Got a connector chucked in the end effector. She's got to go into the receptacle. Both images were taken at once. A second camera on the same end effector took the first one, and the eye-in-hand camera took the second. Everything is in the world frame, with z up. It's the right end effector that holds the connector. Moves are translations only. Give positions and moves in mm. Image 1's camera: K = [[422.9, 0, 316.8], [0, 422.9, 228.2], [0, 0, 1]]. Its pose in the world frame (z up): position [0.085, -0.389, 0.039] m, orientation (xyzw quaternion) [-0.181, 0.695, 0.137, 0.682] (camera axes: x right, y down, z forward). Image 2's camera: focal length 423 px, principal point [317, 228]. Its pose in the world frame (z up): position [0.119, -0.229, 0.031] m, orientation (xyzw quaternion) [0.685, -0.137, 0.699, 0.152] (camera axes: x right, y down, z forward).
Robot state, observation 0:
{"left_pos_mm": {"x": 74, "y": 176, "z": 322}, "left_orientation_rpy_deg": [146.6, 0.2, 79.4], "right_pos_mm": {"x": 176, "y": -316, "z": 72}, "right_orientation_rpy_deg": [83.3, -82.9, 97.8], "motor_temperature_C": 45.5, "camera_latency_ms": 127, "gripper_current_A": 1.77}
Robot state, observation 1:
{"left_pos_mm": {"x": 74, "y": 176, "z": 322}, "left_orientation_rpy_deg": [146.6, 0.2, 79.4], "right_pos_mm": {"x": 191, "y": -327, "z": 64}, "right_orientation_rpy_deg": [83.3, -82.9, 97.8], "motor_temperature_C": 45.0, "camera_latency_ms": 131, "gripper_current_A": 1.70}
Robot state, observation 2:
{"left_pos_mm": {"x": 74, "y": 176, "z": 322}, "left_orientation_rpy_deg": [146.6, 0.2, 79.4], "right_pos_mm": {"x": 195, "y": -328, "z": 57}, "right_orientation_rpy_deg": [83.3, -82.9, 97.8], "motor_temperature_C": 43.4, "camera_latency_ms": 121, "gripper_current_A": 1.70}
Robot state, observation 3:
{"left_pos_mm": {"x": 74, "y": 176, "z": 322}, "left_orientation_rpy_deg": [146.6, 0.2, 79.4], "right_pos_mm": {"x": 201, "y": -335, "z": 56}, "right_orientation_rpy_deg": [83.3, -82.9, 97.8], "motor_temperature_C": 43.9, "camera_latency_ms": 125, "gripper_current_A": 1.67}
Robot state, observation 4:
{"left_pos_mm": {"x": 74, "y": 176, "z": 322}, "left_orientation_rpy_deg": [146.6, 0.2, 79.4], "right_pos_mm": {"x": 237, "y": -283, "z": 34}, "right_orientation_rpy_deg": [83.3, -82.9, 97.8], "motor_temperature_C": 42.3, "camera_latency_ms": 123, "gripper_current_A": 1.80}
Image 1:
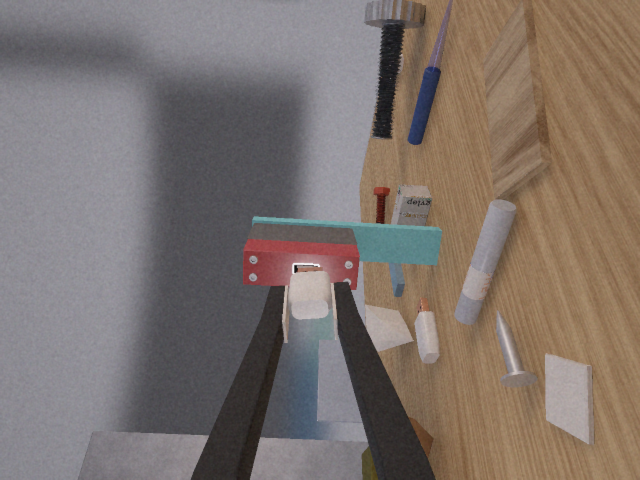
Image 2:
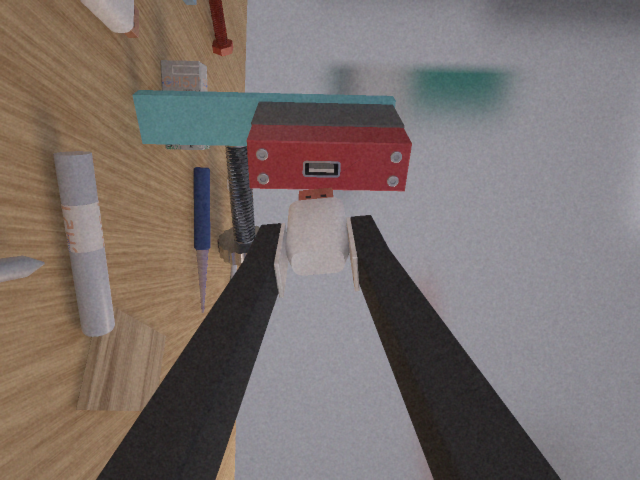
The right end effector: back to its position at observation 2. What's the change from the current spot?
{"x": -42, "y": -45, "z": 23}
